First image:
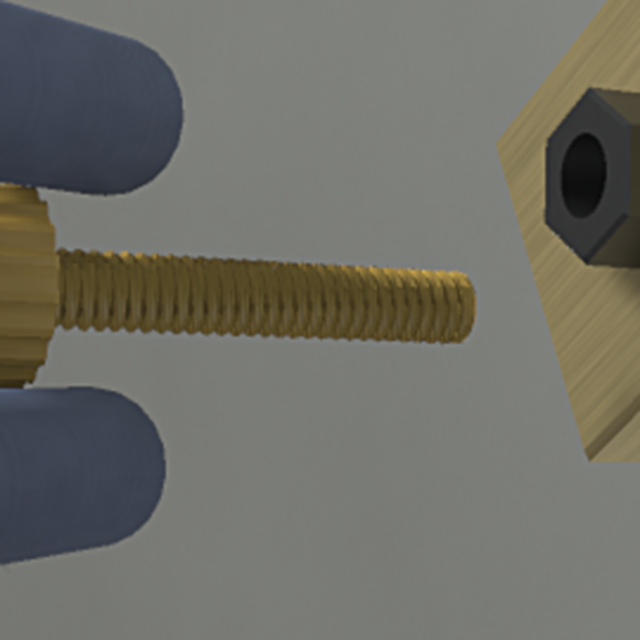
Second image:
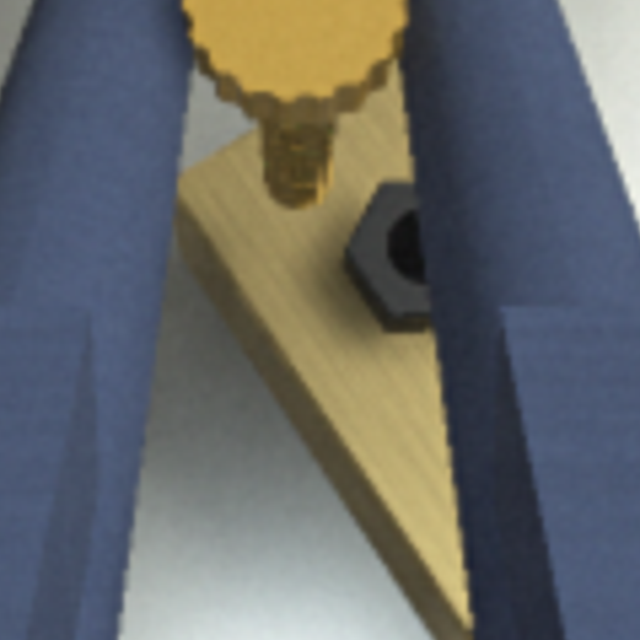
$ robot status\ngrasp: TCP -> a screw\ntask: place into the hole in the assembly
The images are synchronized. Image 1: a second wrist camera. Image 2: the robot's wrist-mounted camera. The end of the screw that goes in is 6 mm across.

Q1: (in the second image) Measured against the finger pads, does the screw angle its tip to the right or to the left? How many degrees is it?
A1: 0°
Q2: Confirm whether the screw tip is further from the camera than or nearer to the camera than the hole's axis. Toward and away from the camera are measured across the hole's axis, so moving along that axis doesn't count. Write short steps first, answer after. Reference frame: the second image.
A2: The second image: tip at (298, 177), hole at (425, 246)
The first image: tip at (459, 308), hole at (583, 175)
Let g be the gap along the axis, d the offset away from the second image's camera, and s the offset to the right in the second image
s ≈ -11.5 mm
In the second image it looks 3.0 mm out along the axis: 0.26 g + 0.96 d + 0.13 s = 3.0
In the first image it looks 8.9 mm out along the axis: 0.85 g + 0.53 d - 0.03 s = 8.9
Solving: g = 8.6 mm, d = 2.4 mm
So: further
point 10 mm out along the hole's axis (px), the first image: (474, 165)
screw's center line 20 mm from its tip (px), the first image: (224, 296)
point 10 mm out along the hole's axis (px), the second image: (433, 215)
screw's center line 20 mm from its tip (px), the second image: (297, 100)
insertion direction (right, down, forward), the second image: [0.00, 0.34, 0.94]
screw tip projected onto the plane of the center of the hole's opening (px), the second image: (298, 205)
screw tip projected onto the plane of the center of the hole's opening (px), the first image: (552, 312)
